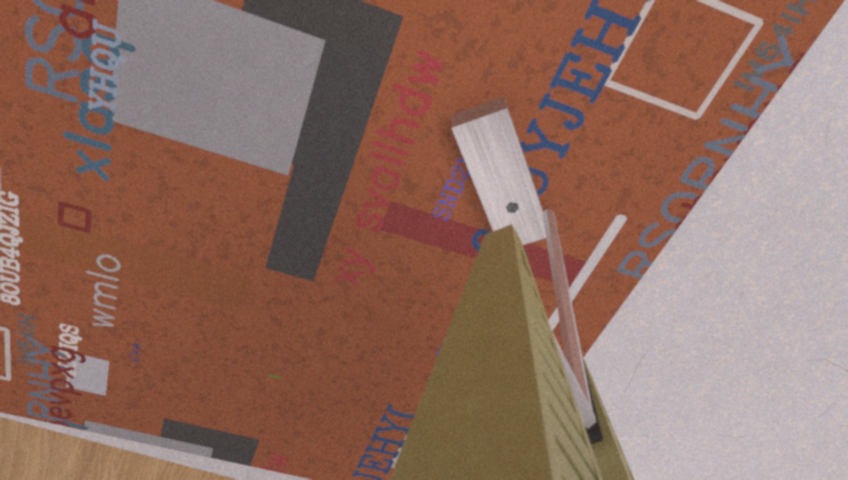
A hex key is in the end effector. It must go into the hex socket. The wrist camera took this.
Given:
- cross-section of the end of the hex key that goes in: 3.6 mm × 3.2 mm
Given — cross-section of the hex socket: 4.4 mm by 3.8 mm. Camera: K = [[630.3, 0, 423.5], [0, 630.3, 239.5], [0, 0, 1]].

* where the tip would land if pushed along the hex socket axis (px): (544, 198)
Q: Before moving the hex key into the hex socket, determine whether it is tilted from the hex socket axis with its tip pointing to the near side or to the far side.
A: far side
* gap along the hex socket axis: 8.6 mm
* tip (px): (548, 213)
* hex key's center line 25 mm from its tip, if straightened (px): (562, 266)
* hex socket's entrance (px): (512, 207)
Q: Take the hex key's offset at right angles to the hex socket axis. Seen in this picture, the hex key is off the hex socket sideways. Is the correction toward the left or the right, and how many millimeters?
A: Toward the left, 10.0 mm
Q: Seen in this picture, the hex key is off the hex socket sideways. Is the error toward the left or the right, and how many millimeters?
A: Toward the right, 10.0 mm
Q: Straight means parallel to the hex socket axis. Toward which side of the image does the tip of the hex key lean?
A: Right
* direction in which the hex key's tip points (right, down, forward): [0.08, -0.52, 0.85]
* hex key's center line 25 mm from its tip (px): (556, 259)
